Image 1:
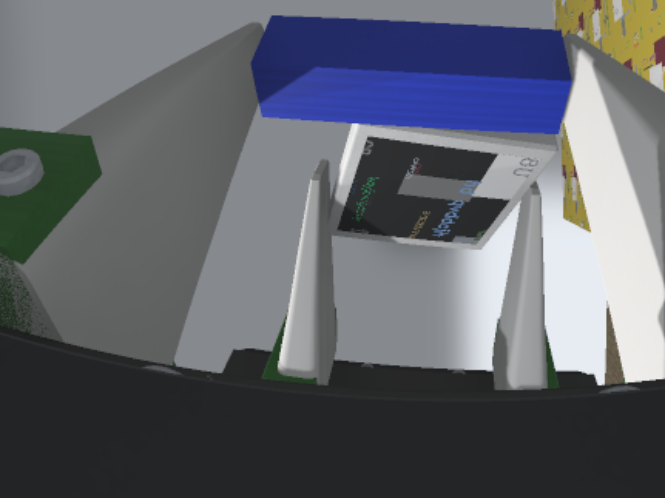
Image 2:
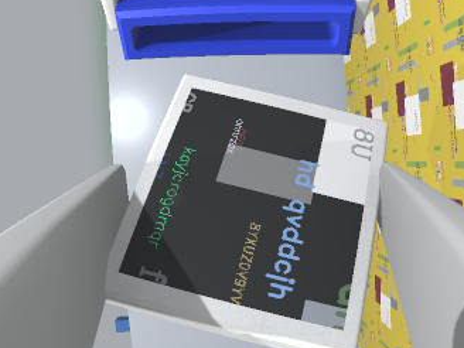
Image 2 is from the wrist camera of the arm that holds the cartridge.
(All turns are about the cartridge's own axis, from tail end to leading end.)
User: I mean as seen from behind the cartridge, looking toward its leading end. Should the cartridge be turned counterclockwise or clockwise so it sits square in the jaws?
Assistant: counterclockwise

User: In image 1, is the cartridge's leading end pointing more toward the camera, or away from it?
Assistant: toward
